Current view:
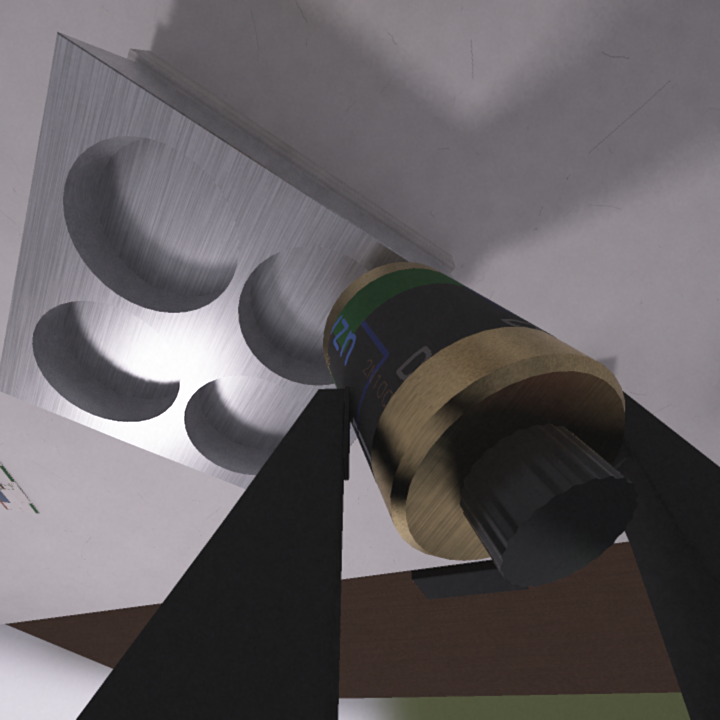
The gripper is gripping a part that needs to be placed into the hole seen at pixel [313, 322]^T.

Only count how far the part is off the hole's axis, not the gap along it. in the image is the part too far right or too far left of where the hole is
too far right
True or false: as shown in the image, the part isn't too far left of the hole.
True
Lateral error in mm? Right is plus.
26.8 mm
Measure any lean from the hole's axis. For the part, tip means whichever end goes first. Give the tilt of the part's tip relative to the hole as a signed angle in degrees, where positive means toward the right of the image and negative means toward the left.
-16°
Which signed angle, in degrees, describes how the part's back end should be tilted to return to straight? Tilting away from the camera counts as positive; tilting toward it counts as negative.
+2°
